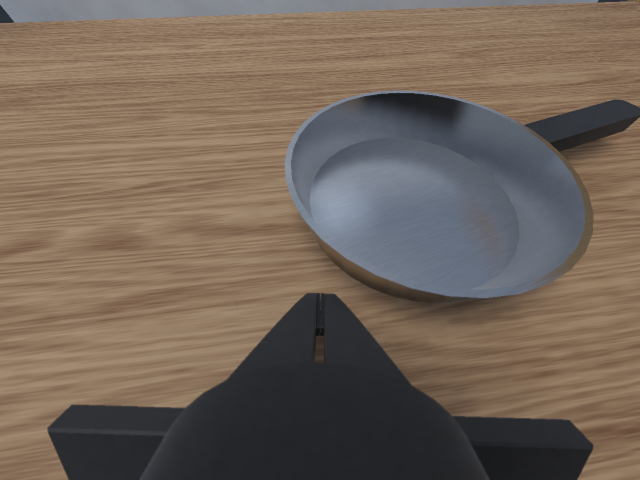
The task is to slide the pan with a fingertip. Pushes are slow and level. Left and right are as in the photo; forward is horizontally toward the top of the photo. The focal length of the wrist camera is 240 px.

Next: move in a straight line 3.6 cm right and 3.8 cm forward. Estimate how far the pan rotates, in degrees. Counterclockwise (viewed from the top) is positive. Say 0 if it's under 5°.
0
